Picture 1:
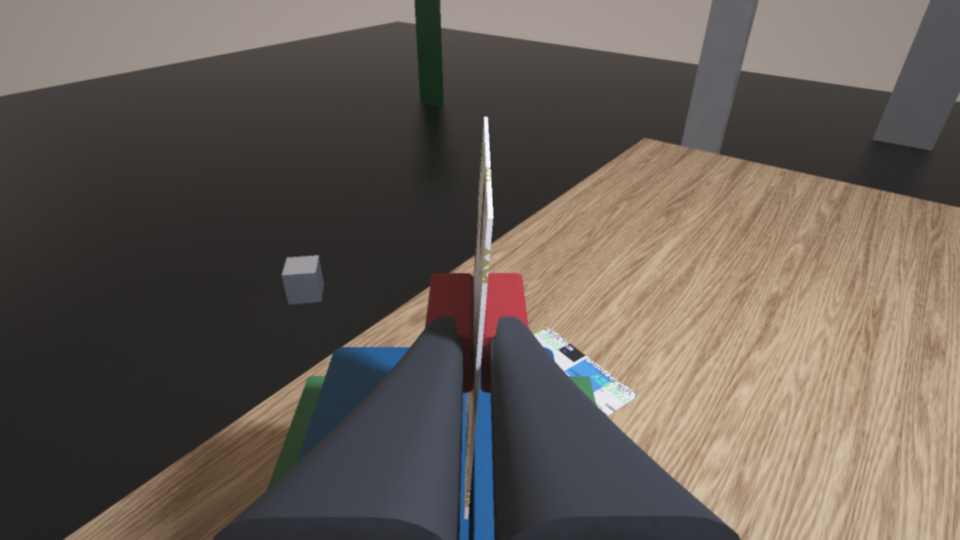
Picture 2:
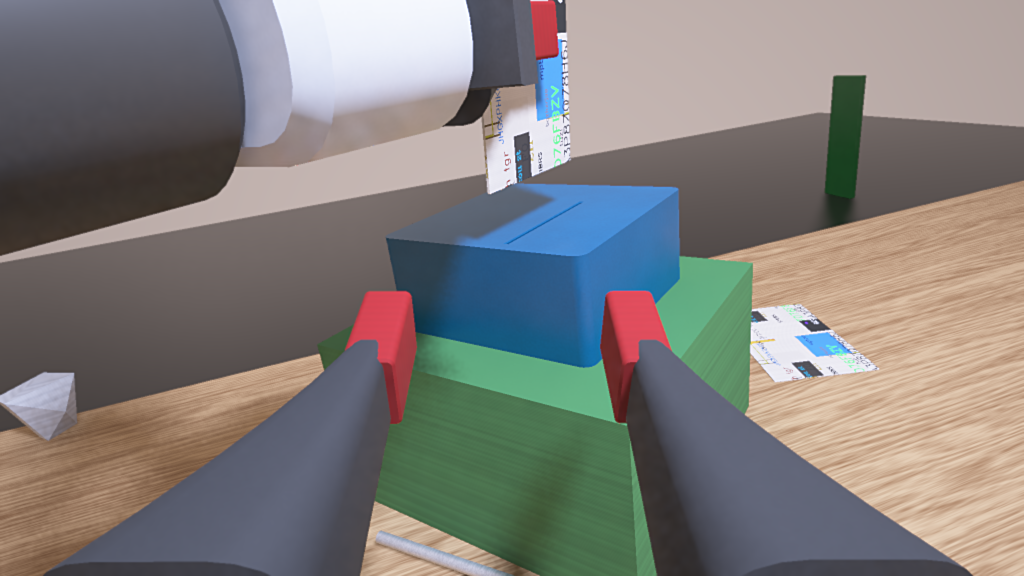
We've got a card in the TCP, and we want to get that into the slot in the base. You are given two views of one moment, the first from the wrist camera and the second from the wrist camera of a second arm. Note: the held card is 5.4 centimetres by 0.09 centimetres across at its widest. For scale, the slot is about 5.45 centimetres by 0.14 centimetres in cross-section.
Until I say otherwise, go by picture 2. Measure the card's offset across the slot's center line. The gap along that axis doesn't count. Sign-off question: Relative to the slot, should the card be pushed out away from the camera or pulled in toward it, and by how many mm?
Out away from the camera, 3.4 mm

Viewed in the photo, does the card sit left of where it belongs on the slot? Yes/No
Yes

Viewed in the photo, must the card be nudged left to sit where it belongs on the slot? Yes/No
No

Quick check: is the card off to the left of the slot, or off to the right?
It's off to the left.

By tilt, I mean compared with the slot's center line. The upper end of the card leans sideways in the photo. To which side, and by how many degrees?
Right, 3°

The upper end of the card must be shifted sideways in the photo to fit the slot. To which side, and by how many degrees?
Left, 3°

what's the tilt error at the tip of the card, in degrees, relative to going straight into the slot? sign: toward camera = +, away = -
-2°

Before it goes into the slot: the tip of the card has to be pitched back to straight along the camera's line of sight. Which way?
Toward the lens
